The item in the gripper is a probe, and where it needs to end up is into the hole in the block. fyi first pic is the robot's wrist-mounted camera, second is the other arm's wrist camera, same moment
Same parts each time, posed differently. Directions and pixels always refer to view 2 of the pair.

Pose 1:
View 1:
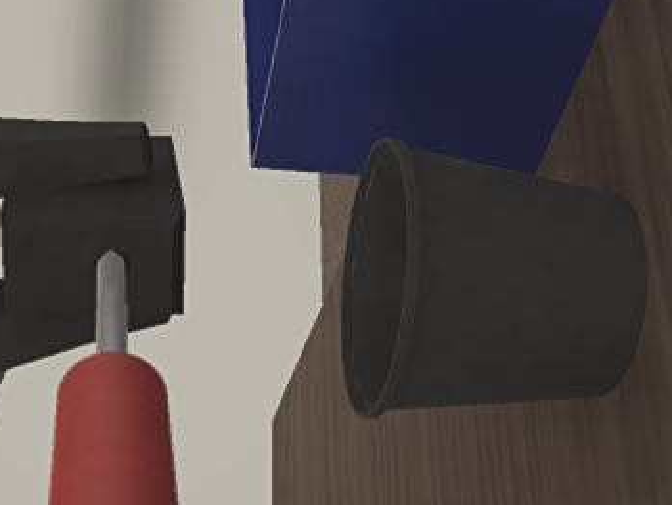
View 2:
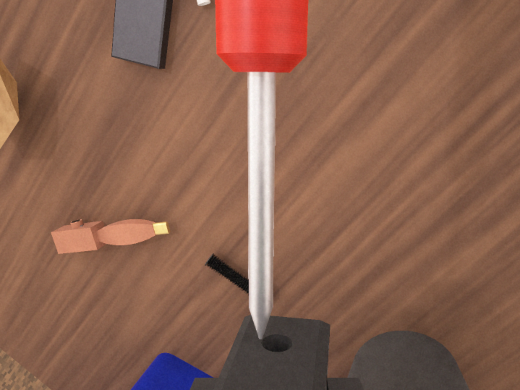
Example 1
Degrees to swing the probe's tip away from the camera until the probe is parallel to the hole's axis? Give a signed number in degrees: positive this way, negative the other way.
0
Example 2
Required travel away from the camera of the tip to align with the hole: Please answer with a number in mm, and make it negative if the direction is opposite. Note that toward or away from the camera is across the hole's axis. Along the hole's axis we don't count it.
0
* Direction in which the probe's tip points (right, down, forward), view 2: [-0.01, 0.95, 0.31]

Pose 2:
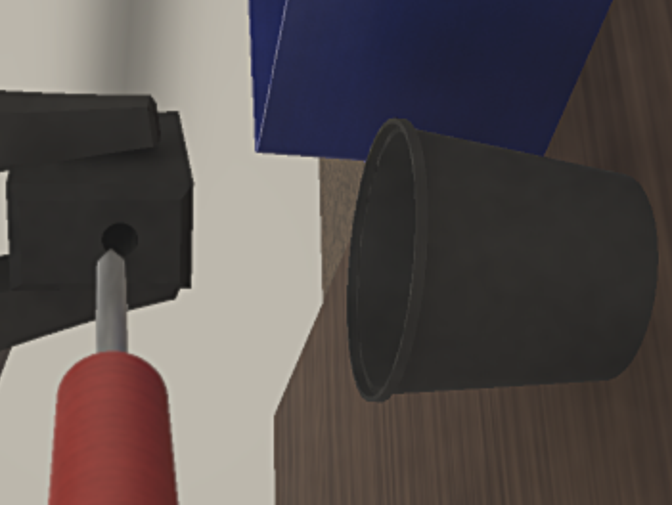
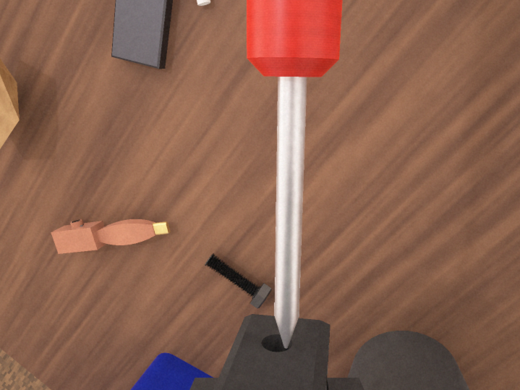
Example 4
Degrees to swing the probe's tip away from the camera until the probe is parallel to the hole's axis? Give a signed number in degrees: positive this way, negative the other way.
0
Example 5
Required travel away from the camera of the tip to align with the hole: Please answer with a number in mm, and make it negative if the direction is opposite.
+1
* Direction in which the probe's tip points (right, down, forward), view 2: [-0.01, 0.95, 0.31]

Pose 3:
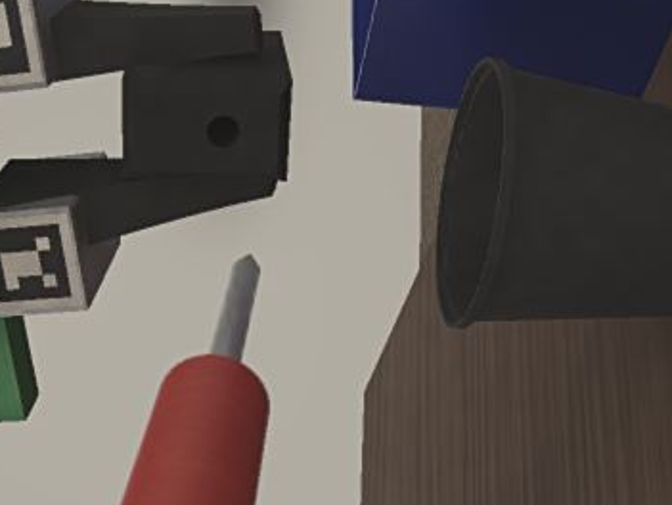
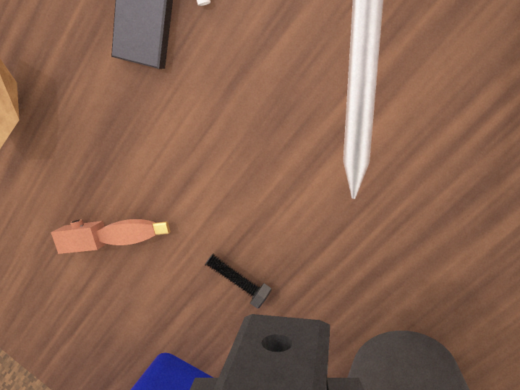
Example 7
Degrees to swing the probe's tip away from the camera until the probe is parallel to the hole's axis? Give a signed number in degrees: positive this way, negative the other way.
-6
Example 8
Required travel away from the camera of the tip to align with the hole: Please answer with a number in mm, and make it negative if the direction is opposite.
-3
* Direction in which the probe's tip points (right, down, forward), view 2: [0.00, 0.91, 0.41]

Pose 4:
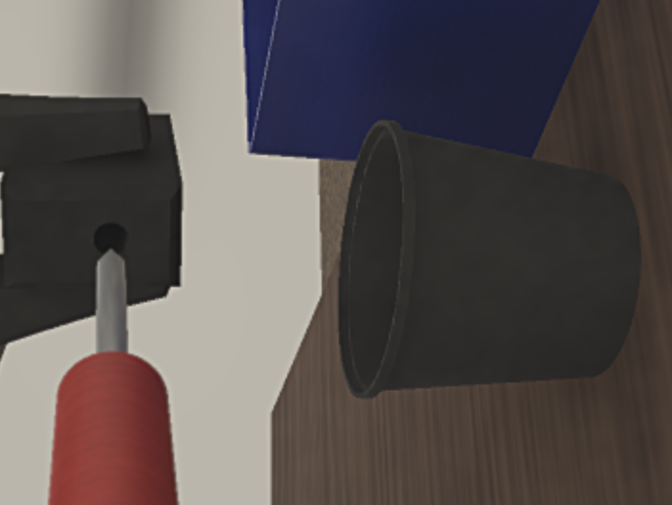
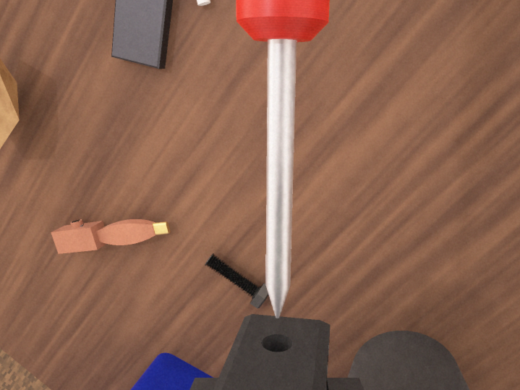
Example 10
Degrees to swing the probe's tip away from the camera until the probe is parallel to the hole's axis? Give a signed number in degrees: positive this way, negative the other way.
0
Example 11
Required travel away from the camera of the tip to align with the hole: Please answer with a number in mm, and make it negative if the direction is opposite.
0
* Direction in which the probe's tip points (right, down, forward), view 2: [-0.01, 0.95, 0.31]

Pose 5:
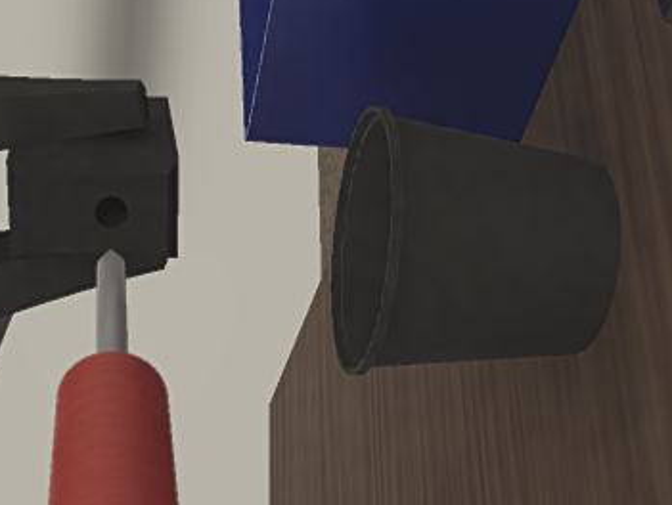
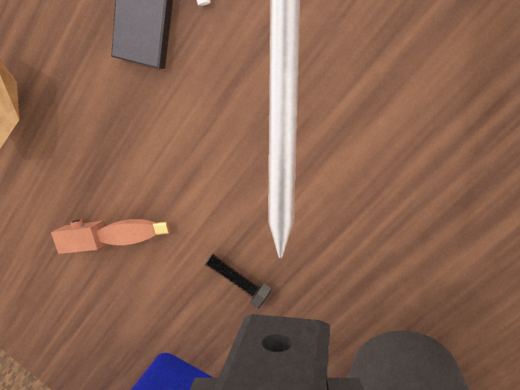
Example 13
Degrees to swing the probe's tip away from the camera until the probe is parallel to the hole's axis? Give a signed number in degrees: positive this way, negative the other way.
0
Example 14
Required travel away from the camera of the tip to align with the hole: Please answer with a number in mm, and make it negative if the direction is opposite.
0
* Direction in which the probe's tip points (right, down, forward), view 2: [-0.01, 0.95, 0.31]

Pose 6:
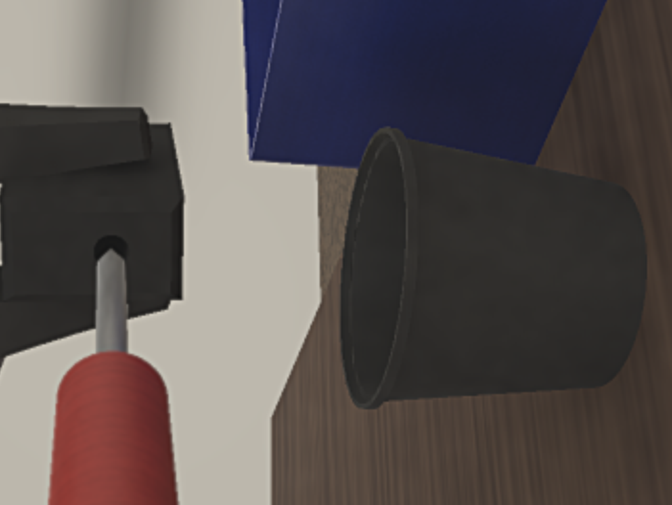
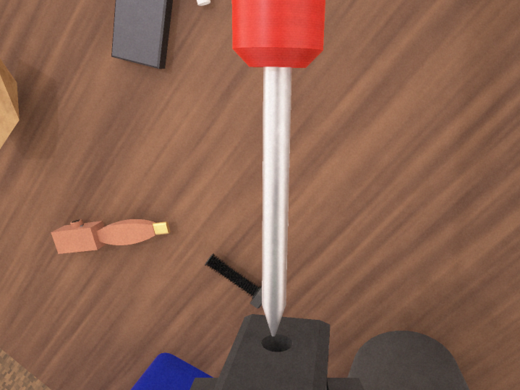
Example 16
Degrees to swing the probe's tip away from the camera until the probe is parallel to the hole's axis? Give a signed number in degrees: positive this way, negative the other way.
0
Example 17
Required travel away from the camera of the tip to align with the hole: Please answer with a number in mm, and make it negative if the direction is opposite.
0
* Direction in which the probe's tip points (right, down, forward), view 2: [-0.02, 0.95, 0.31]
